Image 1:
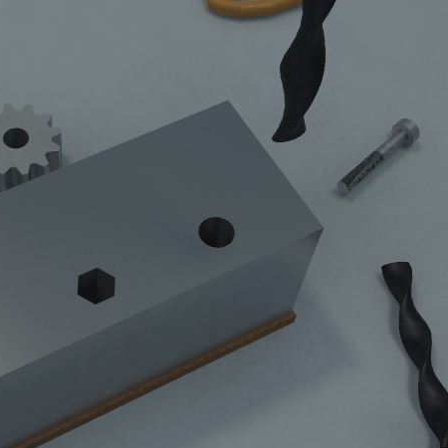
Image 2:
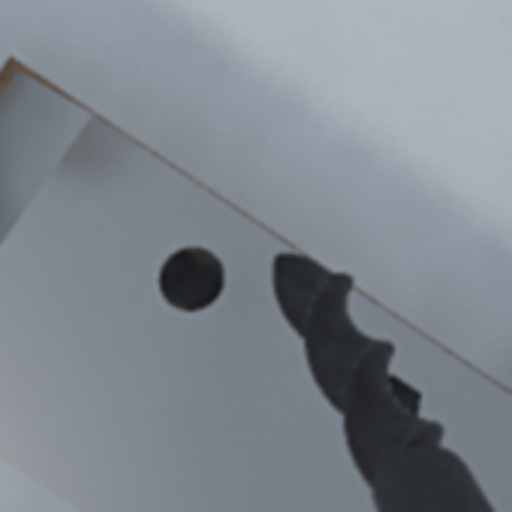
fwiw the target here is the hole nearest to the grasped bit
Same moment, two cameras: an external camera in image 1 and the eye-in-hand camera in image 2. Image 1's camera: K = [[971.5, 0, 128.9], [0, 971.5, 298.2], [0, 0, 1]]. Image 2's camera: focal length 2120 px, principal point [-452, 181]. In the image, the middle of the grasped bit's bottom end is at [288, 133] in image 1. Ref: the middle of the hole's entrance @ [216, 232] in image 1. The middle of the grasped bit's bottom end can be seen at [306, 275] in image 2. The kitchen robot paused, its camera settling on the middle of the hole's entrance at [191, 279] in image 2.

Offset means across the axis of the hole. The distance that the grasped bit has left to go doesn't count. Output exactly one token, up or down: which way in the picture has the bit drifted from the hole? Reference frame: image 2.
up
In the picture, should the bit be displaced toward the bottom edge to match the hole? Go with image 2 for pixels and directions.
Yes
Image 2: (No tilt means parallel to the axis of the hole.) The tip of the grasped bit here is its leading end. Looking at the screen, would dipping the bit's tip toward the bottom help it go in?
Yes
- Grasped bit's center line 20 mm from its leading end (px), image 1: [307, 41]
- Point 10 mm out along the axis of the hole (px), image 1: [221, 206]
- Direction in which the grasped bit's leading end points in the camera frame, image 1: [-0.03, 0.65, 0.76]
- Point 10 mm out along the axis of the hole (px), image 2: [217, 298]
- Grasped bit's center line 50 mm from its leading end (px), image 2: [412, 470]
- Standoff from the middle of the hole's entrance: 40 mm
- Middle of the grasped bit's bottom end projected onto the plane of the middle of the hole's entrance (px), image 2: [190, 202]
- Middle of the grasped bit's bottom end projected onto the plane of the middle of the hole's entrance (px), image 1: [256, 247]
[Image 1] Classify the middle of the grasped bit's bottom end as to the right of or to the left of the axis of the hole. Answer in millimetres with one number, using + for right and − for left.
+9
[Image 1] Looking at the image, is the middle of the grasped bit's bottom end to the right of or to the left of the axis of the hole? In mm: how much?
Right, 9 mm
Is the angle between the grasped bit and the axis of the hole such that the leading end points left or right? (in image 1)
Right
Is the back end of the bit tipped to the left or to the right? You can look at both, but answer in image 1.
left
